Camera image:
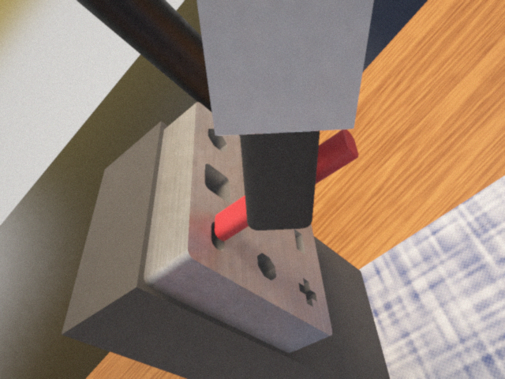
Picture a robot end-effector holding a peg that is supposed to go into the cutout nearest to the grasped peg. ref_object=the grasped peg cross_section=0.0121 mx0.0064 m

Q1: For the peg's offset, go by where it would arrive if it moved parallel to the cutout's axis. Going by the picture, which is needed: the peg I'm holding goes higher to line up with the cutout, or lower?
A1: lower

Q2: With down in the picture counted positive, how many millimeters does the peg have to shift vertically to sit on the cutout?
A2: 2.1 mm

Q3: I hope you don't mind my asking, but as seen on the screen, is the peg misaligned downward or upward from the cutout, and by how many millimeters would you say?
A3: Upward, 2.1 mm

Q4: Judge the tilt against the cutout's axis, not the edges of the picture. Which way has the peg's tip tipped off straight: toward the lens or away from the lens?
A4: Away from the lens, by 3°.

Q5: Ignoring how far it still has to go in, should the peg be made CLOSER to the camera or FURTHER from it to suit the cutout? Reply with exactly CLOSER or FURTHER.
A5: CLOSER
